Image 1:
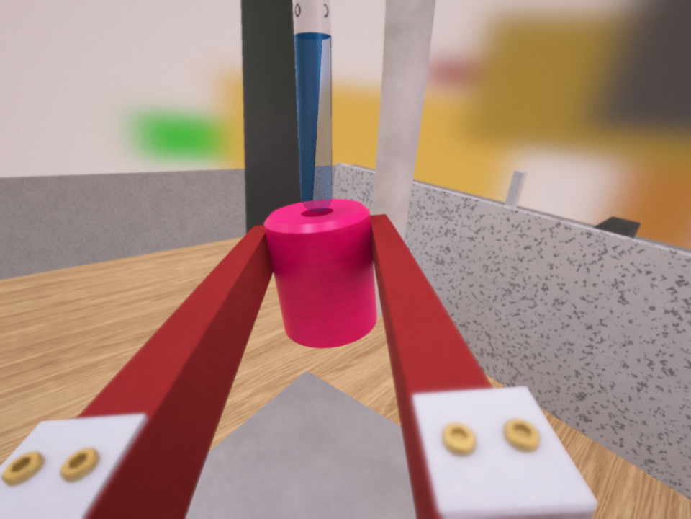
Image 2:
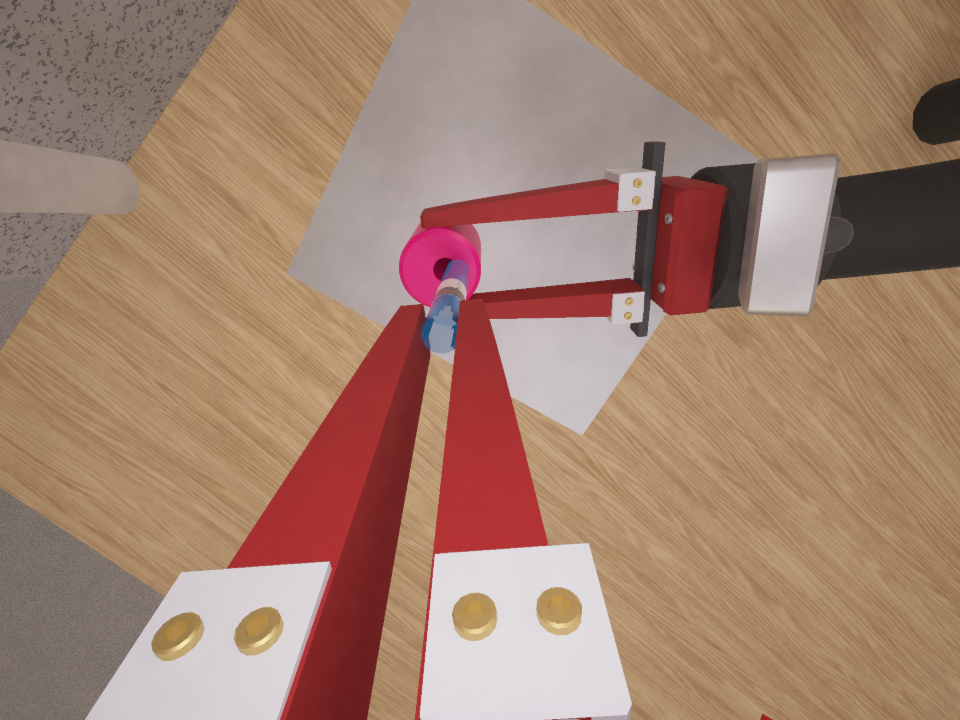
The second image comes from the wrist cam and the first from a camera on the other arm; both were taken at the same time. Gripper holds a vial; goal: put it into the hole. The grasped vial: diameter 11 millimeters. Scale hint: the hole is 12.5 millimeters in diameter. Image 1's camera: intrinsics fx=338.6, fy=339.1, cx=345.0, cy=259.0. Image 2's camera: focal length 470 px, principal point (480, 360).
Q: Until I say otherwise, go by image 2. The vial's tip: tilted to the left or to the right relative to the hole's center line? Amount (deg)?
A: right, 1°
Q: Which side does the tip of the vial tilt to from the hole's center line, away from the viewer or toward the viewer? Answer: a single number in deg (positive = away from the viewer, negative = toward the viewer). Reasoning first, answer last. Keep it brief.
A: Tip at (458, 269)
50 mm back along its center line: (452, 290)
If it were straight, that would be at (452, 304)
The difference has a component of 12.7 px toward the viewer
At about 2.42 px/mm, that's 12.7 / 2.42 = 5.2 mm
Its tail end leans asin(5.2 / 50) = 6° that way, so its tip points away from the viewer
Answer: +6
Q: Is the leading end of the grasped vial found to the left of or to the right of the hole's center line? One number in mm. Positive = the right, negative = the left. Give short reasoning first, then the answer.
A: Tip at (458, 269), hole at (445, 270)
Gap along the axis ≈ 1.8 mm
Pushed straight in, it lands at (458, 268)
Its miss has a component of 12.0 px to the right
Scale that way ≈ 2.04 px/mm
Offset = 12.0 / 2.04 = 5.9 mm
Answer: +5.9
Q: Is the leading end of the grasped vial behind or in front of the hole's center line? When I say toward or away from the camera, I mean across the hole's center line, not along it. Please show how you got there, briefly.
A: Image 2: tip at (458, 269), hole at (445, 270)
Image 1: tip at (316, 211), hole at (317, 212)
Let g be the gap along the axis, d the offset away from image 2's camera, and s the offset to the right in image 2
s ≈ 5.9 mm
In image 2 it looks -2.1 mm out along the axis: 0.28 g + 0.96 d - 0.04 s = -2.1
In image 1 it looks 0.2 mm out along the axis: 0.97 g + 0.1 d - 0.23 s = 0.2
Solving: g = 1.9 mm, d = -2.5 mm
Answer: in front
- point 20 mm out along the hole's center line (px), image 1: (310, 157)
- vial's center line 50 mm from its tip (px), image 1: (313, 49)
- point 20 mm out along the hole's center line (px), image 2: (442, 282)
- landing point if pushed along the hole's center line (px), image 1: (317, 216)
